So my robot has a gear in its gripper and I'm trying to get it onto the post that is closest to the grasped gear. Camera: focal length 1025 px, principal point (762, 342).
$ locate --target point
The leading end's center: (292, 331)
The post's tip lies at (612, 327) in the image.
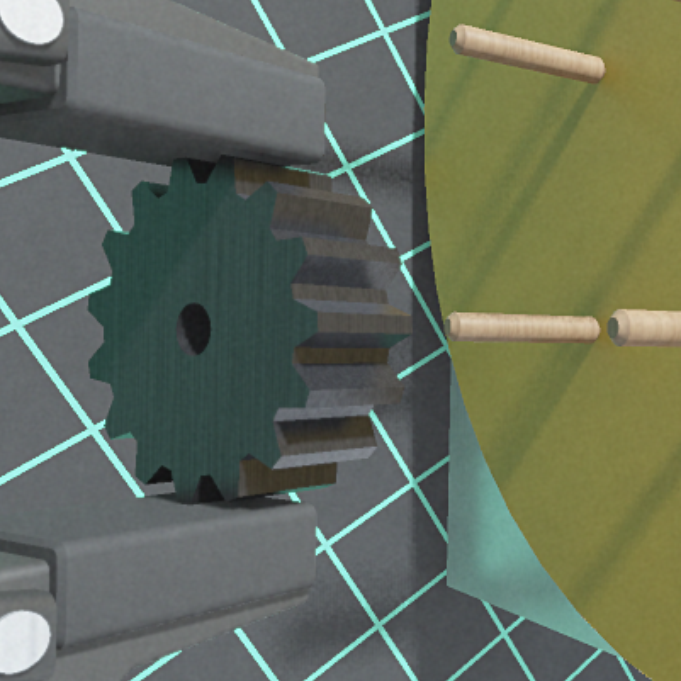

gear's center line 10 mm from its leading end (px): (207, 329)
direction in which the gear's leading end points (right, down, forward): [0.44, 0.01, 0.90]
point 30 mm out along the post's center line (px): (398, 321)
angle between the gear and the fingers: 0°
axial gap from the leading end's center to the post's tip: 41.8 mm
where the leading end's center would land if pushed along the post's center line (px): (611, 337)
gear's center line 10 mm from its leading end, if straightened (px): (190, 329)

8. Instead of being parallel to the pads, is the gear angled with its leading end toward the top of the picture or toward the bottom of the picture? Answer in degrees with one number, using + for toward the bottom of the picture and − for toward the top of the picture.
0

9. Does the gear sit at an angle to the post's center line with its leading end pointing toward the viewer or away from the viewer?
away

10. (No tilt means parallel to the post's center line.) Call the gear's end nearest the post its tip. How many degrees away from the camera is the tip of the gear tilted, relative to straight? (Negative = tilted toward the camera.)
21°
